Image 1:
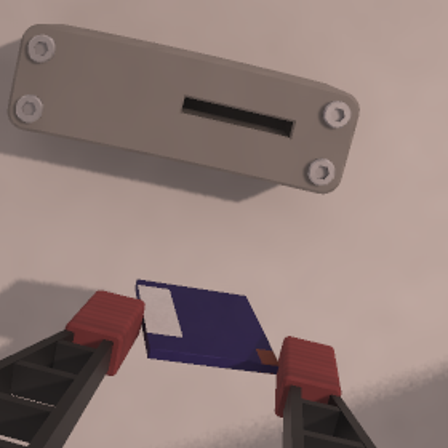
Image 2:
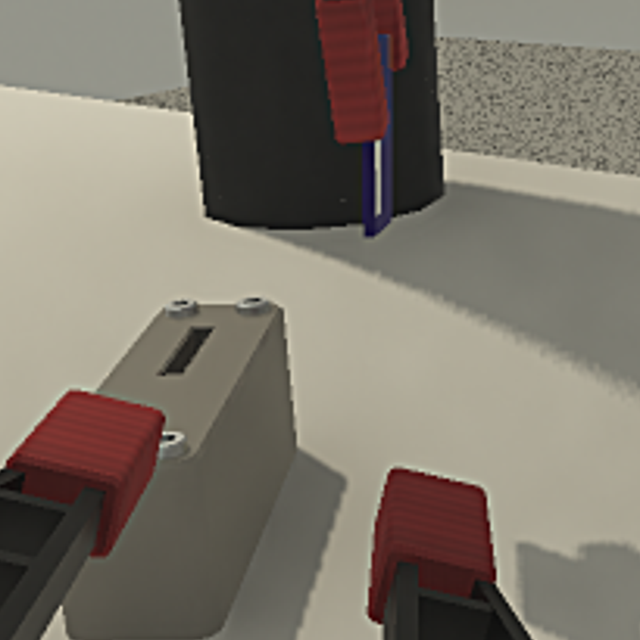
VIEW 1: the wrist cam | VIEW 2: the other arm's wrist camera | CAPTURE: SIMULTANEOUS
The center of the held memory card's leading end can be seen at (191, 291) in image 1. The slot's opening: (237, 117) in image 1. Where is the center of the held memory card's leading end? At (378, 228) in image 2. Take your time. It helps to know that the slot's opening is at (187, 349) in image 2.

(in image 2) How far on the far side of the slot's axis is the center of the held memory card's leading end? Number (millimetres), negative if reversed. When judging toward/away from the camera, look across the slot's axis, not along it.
-9.9
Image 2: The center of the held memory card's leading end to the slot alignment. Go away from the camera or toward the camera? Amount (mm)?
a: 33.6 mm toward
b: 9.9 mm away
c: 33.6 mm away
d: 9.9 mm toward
b
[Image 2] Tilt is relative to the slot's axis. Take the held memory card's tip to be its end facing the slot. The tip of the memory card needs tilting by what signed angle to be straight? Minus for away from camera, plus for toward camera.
-7°
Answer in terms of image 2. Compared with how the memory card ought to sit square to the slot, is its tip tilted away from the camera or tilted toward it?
Toward it
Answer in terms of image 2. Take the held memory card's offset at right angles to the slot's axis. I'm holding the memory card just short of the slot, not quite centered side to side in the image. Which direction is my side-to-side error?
Rightward.
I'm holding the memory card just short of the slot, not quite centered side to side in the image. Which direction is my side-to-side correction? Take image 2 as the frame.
Leftward.
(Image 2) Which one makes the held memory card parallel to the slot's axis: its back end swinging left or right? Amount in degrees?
Left, 4°
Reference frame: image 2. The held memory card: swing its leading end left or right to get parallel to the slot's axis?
Right
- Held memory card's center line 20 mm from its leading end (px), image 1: (205, 332)
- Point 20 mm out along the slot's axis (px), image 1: (243, 128)
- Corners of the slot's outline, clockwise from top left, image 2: (193, 327), (212, 326), (180, 373), (159, 374)
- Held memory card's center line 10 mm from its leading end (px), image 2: (377, 169)
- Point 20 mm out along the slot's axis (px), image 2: (173, 240)
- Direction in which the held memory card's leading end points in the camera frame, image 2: [0.00, 0.97, 0.24]
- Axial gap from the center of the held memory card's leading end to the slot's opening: 21.3 mm
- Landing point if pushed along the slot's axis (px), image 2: (387, 348)
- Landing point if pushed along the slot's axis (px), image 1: (190, 262)
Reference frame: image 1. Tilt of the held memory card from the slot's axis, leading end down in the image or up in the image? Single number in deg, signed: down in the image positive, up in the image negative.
-5
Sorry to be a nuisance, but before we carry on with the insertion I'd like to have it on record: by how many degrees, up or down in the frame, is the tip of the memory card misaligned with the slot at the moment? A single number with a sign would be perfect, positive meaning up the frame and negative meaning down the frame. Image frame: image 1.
+5°
